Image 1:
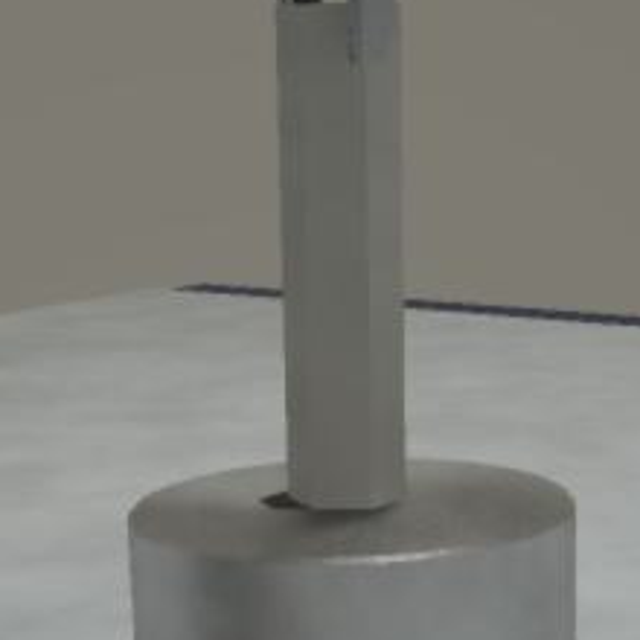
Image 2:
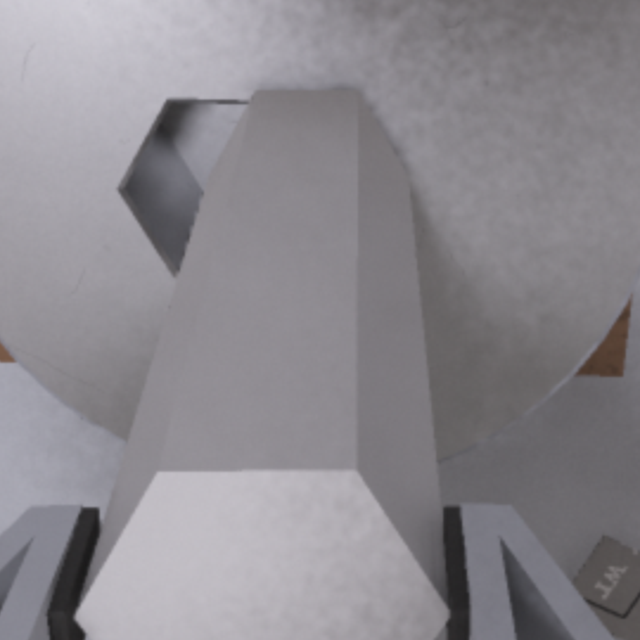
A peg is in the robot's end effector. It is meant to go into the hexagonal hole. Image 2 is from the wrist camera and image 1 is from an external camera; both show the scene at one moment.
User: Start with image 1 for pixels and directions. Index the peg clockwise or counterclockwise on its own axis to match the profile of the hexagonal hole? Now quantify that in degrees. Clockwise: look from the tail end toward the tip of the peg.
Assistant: clockwise, 2°
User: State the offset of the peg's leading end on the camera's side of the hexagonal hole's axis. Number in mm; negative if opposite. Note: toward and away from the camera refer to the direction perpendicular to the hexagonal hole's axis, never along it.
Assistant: 10.0
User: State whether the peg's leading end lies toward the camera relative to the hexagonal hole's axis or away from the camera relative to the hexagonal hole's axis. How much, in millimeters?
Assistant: toward, 10.0 mm
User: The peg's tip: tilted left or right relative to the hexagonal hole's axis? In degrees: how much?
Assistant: left, 1°
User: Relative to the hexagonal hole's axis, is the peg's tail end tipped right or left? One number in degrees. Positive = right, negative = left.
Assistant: 1
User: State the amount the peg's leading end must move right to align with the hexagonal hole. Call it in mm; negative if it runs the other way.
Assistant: -7.8
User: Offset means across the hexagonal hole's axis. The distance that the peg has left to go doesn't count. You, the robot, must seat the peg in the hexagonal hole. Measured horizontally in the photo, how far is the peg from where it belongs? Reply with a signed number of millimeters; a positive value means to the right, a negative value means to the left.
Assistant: +7.8 mm
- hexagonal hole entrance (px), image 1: (314, 496)
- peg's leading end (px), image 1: (346, 497)
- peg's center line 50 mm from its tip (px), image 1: (342, 290)
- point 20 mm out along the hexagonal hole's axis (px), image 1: (312, 416)
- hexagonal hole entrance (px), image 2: (224, 192)
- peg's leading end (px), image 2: (308, 176)
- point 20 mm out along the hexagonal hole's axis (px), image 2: (211, 238)
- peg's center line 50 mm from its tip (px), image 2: (295, 303)
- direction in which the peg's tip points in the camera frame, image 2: [-0.02, -0.46, 0.89]
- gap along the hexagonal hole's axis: 2.0 mm
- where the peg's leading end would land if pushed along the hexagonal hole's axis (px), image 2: (309, 172)
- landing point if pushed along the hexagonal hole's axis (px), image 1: (346, 504)
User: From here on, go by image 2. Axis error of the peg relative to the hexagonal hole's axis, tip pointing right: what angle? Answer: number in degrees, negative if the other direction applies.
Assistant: 0
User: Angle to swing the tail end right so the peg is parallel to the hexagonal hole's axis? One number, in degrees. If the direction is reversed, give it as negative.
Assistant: 0
